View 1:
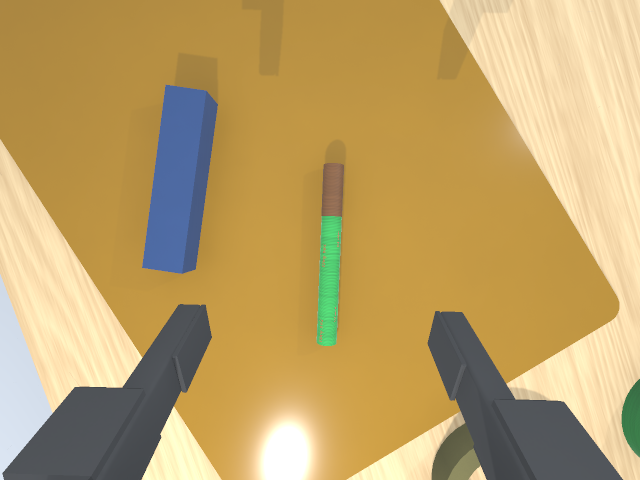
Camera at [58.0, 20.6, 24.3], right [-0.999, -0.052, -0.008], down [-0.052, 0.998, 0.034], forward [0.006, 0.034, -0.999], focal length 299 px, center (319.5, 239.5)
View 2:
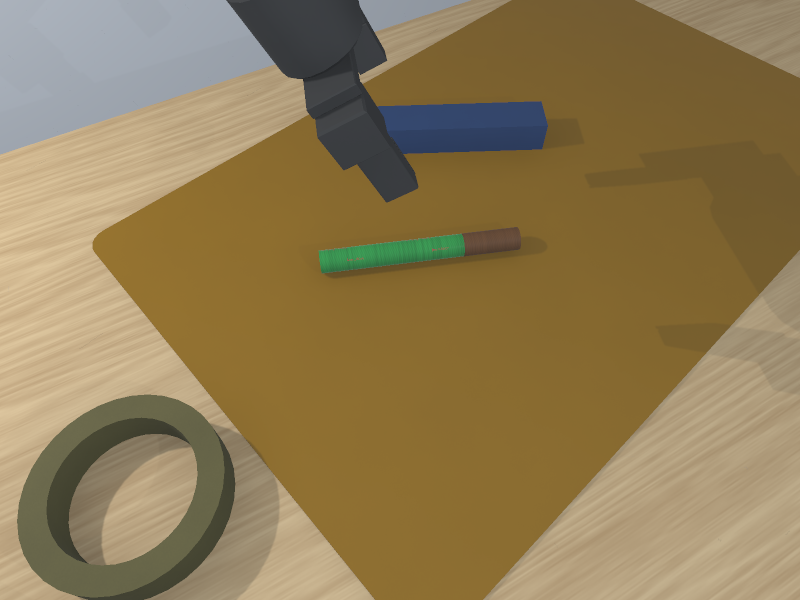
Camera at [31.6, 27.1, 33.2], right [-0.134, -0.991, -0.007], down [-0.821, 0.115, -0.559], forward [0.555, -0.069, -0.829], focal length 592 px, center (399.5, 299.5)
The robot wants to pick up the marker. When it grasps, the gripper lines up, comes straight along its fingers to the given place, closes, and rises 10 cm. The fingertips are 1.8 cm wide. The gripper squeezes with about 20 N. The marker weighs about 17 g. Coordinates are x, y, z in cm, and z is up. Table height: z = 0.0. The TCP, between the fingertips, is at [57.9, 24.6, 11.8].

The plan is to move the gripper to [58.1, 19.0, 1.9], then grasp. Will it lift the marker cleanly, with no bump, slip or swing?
No.
